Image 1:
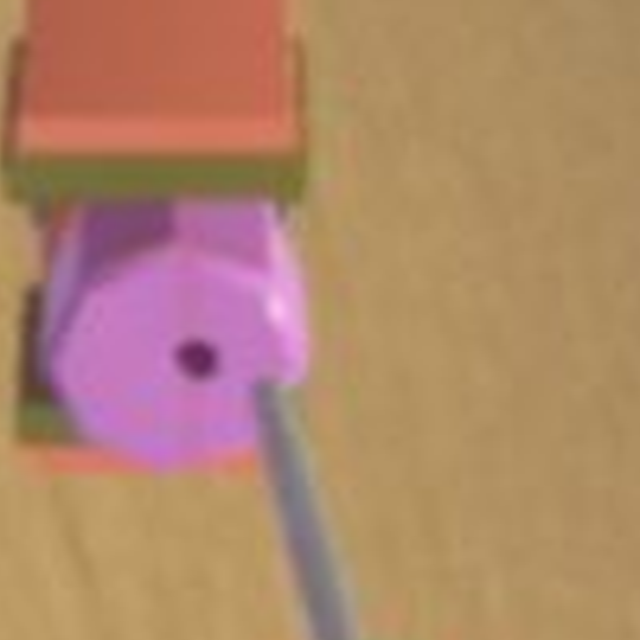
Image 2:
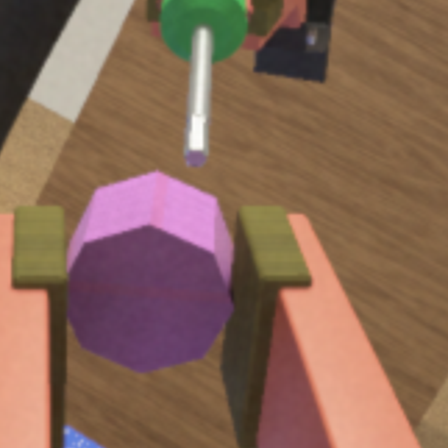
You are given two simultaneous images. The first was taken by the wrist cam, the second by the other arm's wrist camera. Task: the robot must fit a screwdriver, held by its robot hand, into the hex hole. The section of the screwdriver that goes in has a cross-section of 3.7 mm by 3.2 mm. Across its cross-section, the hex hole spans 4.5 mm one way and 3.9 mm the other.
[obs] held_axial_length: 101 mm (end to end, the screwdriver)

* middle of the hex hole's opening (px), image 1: (195, 361)
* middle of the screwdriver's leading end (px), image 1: (268, 391)
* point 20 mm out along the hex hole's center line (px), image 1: (196, 489)
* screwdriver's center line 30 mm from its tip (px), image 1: (330, 608)
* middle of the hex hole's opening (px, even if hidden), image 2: (158, 230)
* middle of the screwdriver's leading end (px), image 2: (195, 158)
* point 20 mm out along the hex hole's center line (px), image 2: (165, 168)
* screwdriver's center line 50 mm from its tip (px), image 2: (203, 16)
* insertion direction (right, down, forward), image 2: [-0.16, 0.47, -0.87]
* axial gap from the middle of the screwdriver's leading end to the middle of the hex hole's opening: 12.4 mm
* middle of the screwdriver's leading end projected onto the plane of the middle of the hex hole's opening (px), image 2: (192, 196)
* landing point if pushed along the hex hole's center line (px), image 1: (264, 316)
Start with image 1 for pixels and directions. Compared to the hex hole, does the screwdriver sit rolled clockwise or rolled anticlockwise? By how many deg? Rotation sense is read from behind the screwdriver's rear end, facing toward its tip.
Unclear from this view: probably between 9° clockwise and 21° anticlockwise. A closer look or another angle would help.
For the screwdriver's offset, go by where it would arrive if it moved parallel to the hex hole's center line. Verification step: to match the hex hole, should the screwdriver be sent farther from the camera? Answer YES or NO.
YES
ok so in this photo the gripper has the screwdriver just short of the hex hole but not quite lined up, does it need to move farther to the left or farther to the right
farther to the left
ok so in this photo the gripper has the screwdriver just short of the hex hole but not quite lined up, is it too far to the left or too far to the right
too far to the right
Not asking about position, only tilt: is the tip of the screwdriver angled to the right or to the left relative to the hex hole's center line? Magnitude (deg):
left, 7°
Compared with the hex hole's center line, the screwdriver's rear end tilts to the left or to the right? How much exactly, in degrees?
right, 7°
